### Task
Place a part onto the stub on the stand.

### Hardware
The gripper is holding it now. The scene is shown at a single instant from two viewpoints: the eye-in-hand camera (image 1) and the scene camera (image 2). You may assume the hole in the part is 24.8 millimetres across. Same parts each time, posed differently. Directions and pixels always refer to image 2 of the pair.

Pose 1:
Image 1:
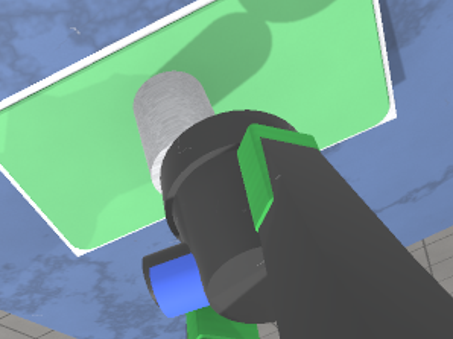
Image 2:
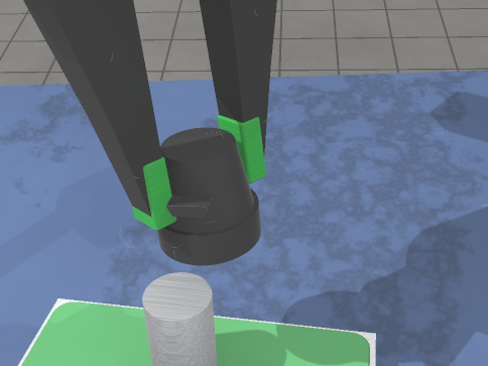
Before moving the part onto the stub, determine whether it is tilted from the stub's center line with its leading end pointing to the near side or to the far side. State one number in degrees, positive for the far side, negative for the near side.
-4
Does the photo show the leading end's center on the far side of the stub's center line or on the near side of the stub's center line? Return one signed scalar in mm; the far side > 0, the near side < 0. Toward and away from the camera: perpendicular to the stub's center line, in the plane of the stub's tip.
+8

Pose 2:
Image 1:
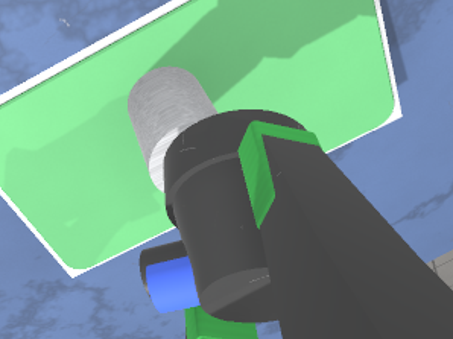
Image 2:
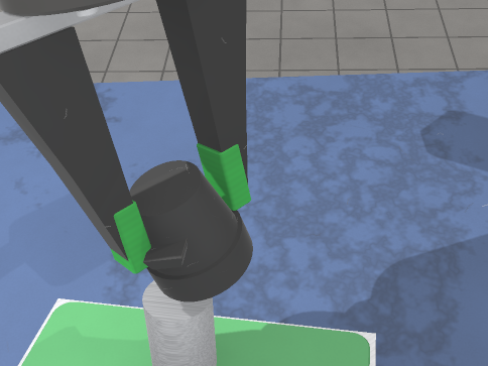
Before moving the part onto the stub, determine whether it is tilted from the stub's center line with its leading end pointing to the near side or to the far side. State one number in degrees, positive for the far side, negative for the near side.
+5
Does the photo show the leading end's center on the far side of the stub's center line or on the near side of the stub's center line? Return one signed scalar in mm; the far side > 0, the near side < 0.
+1

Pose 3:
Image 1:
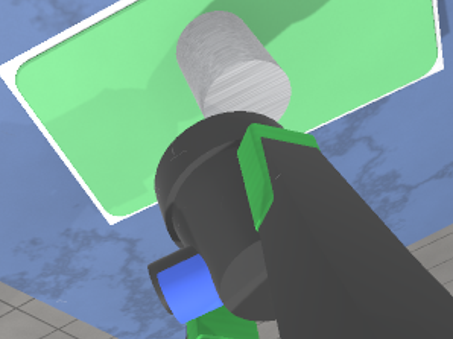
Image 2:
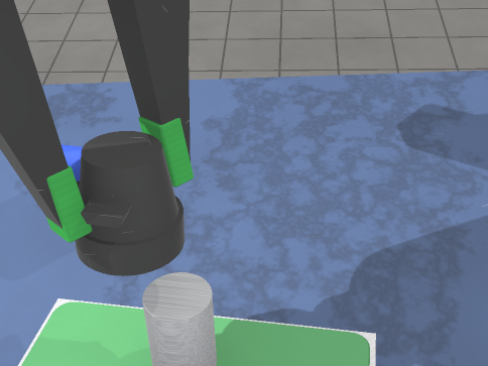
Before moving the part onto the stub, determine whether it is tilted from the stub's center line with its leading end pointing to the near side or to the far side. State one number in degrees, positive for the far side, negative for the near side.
-2
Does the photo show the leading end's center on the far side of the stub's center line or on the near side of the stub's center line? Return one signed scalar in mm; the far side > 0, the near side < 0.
+5

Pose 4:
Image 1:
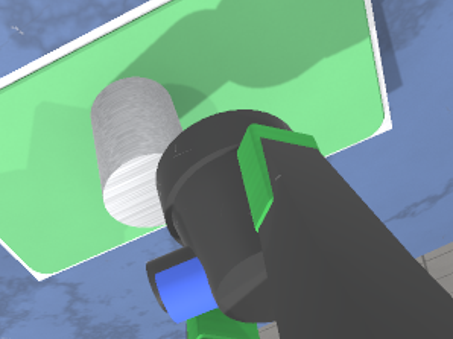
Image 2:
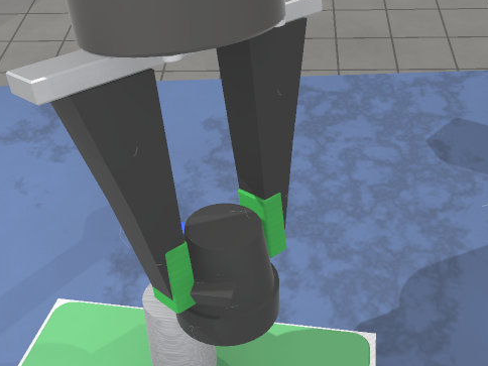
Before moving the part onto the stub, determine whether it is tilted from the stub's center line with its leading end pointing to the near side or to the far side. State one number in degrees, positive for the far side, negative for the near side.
0
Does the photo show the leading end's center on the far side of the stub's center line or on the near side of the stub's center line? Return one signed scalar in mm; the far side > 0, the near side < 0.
-9
